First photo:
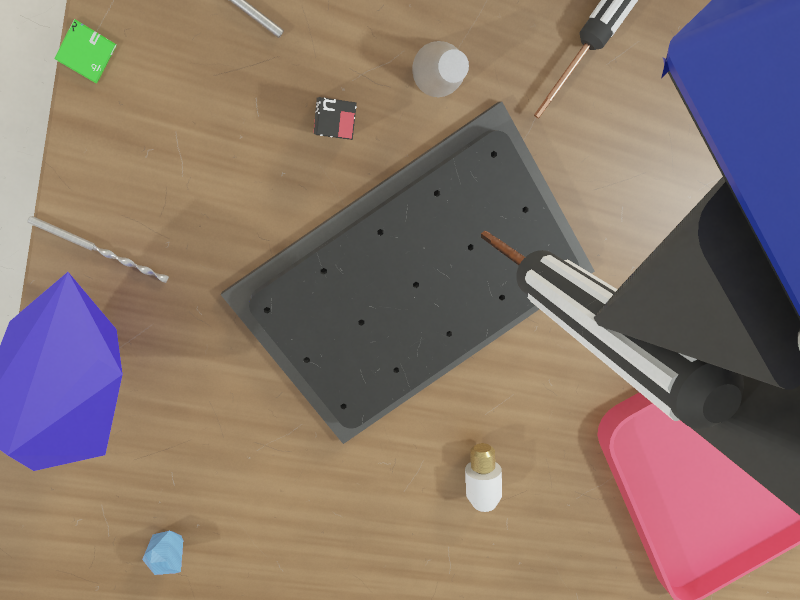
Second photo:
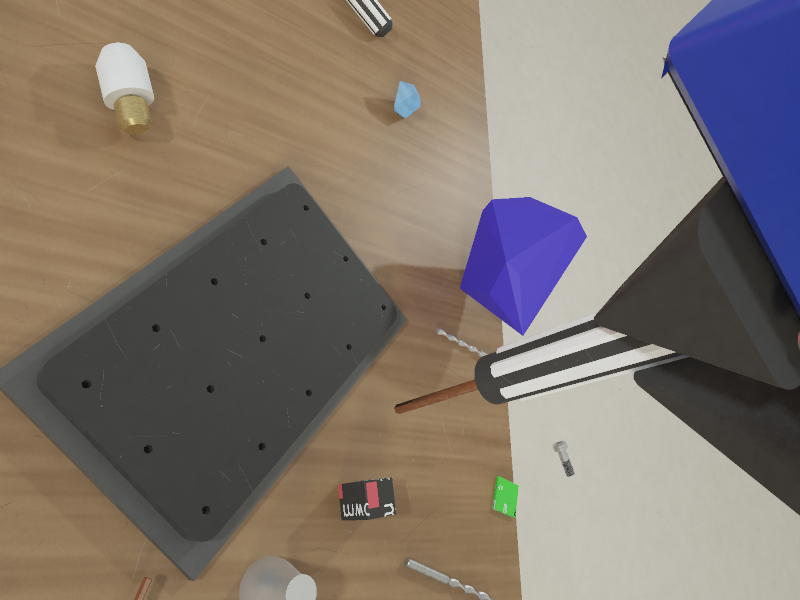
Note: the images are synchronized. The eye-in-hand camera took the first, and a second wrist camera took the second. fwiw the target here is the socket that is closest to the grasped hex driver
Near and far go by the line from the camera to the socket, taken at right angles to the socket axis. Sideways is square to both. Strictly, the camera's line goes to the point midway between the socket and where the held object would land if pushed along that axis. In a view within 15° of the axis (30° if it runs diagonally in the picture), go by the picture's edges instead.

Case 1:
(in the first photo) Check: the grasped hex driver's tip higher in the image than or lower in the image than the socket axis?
Lower

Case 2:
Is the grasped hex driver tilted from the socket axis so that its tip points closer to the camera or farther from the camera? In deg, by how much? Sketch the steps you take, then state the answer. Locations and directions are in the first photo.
Tip at [484, 234]
50 mm back along its center line: [548, 279]
If it were straight, that would be at [542, 271]
The difference has a component of 9.5 px farther from the camera
At about 3.26 px/mm, that's 9.5 / 3.26 = 2.9 mm
Its tail end leans asin(2.9 / 50) = 3° that way, so its tip points closer to the camera
Final answer: Closer, 3°

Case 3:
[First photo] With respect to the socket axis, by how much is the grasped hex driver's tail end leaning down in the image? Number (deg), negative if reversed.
+2

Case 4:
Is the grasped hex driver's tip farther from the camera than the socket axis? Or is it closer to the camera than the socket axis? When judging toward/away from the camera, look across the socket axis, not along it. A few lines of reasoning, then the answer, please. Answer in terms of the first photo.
The first photo: tip at [484, 234], socket at [437, 193]
The second photo: tip at [397, 409], socket at [261, 446]
Let g be the gap along the axis, d the offset away from the first photo's camera, and s the offset downward in the first photo
s ≈ 4.6 mm
In the first photo it looks 21.6 mm out along the axis: 0.28 g + 0.96 d - 0.03 s = 21.6
In the second photo it looks 44.0 mm out along the axis: 0.46 g - 0.78 d + 0.42 s = 44.0
Solving: g = 86.9 mm, d = -2.7 mm
Final answer: Closer

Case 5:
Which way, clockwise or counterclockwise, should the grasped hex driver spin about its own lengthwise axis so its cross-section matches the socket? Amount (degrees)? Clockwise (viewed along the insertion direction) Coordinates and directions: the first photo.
Hard to tell from this view: probably between 9° clockwise and 25° counterclockwise. A closer look or another angle would help.
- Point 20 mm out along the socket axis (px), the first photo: [447, 199]
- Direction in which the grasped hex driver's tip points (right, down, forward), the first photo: [-0.23, -0.33, 0.92]
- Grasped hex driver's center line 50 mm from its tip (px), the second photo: [508, 374]
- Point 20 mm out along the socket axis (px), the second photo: [285, 441]
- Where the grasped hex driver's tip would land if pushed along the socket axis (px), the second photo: [270, 437]
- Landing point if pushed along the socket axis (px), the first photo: [428, 199]

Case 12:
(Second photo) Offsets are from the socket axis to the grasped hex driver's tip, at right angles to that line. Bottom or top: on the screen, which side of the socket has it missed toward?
top

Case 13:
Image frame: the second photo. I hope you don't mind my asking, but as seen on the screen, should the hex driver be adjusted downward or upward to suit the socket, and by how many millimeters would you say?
Downward, 2.9 mm
